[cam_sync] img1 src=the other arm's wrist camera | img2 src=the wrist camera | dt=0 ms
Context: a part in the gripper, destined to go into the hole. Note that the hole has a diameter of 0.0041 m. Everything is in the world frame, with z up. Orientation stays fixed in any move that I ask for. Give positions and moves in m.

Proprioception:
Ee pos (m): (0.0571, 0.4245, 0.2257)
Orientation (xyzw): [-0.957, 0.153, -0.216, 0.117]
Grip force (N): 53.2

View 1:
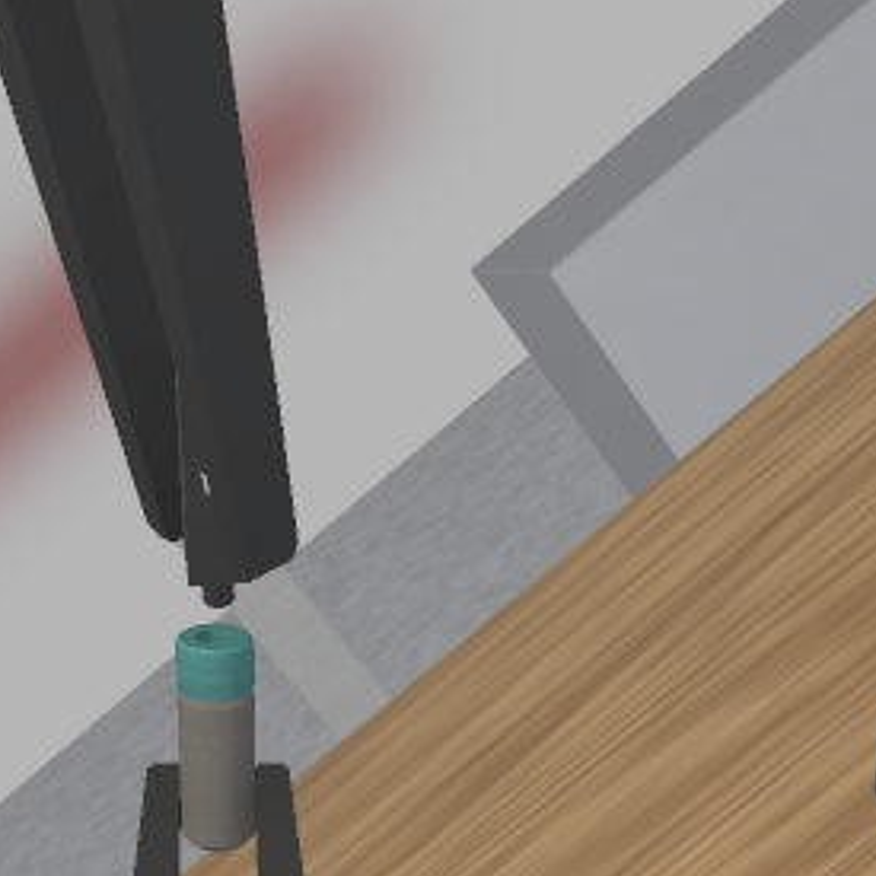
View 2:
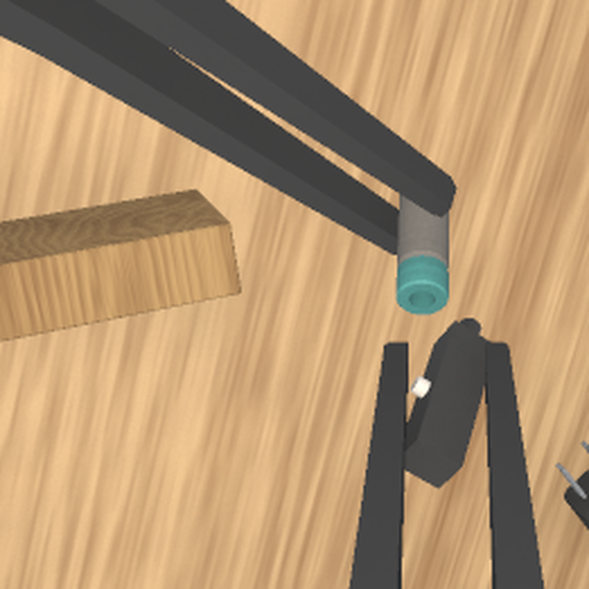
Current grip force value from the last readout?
53.2 N
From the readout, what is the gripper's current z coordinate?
0.2257
